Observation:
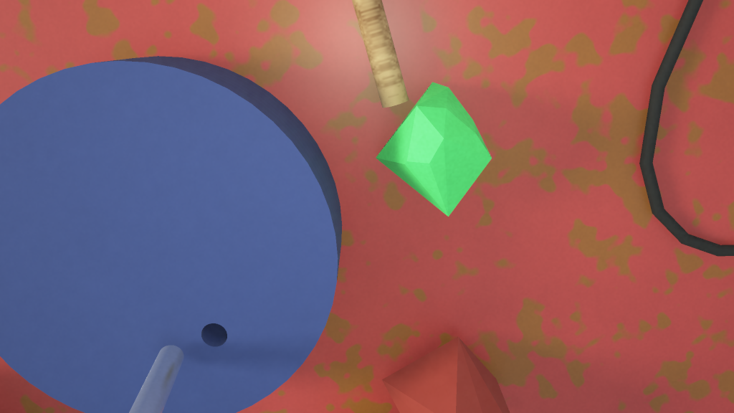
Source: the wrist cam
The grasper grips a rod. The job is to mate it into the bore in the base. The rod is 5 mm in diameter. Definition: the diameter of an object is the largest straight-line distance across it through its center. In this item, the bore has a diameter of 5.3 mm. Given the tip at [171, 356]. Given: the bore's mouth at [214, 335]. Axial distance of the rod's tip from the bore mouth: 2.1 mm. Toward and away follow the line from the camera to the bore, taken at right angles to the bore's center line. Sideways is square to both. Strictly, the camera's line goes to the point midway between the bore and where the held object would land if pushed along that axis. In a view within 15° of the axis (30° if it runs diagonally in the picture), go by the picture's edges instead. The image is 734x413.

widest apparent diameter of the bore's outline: 26 px
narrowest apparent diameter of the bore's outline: 23 px
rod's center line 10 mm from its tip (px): [160, 381]
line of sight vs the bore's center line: 31°
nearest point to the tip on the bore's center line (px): [211, 340]
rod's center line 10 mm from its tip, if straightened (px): [154, 384]
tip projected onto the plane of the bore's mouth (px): [174, 351]
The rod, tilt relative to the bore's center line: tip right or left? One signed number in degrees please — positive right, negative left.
-4
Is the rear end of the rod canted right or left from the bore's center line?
right
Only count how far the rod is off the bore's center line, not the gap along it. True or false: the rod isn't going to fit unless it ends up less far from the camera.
True
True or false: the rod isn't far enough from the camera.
False
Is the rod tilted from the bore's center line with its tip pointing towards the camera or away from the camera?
away
